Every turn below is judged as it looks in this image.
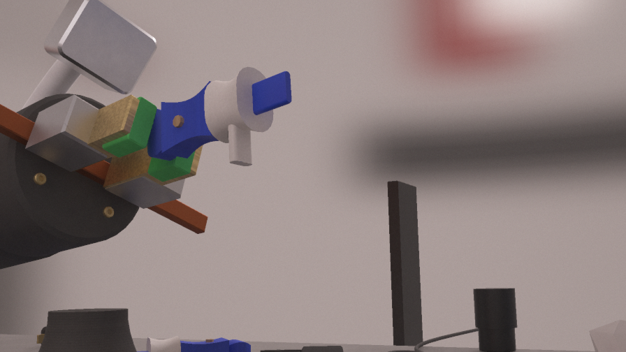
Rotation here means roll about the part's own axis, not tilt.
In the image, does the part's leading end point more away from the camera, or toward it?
Toward

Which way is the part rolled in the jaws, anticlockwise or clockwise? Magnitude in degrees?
Anticlockwise, 18 degrees
